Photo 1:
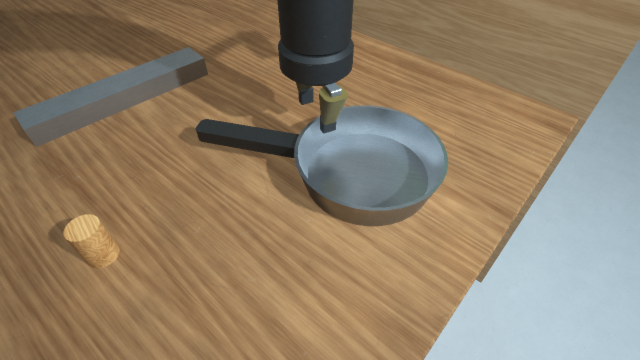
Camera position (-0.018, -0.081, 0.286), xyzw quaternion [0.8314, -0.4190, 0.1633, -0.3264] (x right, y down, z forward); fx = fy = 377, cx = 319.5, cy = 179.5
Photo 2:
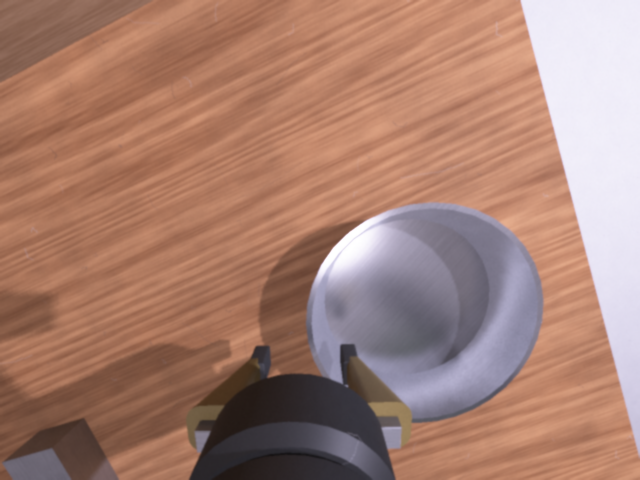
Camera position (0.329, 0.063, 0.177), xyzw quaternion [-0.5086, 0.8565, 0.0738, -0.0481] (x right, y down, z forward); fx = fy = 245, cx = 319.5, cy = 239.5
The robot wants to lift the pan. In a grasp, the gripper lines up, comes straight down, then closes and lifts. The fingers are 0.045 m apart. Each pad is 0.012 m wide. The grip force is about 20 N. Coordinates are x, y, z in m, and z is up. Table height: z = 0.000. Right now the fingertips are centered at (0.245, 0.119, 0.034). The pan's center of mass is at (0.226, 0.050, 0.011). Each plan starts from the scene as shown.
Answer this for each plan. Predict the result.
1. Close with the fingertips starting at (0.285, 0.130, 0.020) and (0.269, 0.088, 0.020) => It swings in the fingers, since they grip too far from its center of mass.
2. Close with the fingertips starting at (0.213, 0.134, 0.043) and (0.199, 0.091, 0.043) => The fingers miss it, and close on air.
